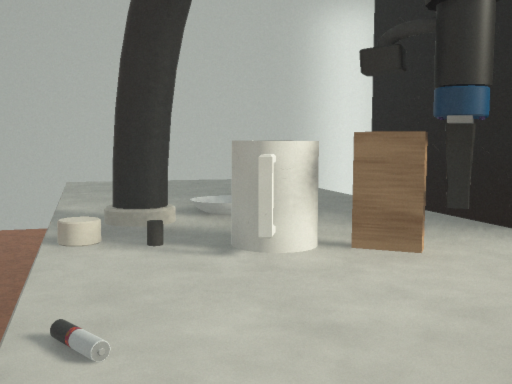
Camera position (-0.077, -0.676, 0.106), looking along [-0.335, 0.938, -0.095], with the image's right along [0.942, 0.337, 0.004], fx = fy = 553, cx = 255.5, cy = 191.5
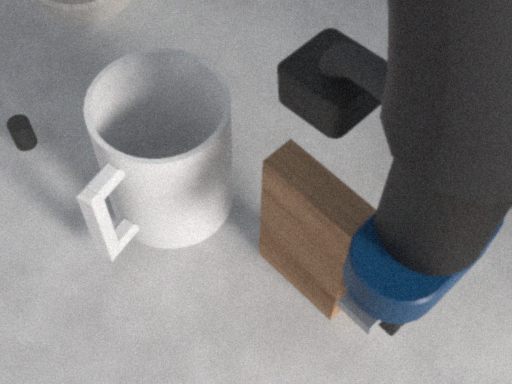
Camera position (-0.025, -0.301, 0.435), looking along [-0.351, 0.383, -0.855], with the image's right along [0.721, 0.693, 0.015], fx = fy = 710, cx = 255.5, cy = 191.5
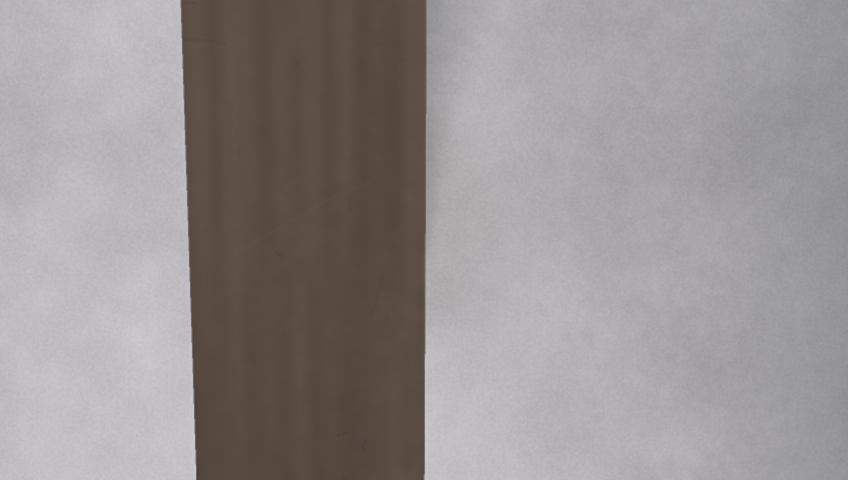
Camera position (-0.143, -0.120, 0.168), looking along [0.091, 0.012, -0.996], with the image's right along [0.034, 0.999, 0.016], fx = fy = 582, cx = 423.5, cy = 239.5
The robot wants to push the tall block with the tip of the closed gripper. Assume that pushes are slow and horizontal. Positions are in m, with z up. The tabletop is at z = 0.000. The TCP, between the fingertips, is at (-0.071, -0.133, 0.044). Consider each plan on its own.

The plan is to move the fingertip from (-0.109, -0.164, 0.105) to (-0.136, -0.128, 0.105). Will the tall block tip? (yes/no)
yes

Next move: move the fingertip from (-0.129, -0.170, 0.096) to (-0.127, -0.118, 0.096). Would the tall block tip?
Yes.
